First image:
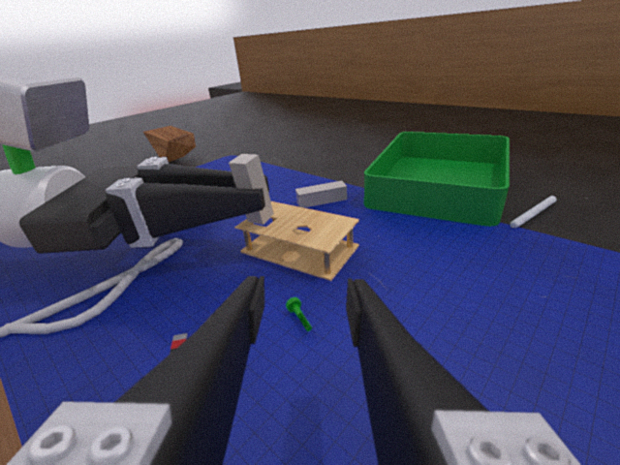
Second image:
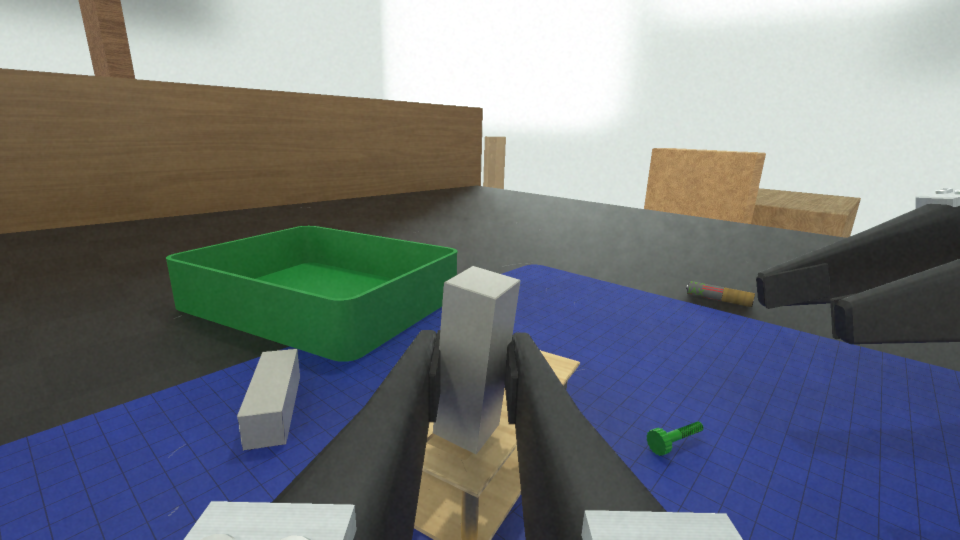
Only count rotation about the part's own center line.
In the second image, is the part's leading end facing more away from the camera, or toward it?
Away
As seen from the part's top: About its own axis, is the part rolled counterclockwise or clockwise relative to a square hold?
Clockwise
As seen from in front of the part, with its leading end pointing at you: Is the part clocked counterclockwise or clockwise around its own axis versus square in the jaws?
Counterclockwise
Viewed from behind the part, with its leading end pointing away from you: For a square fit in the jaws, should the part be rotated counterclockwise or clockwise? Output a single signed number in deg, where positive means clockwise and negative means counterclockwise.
-28
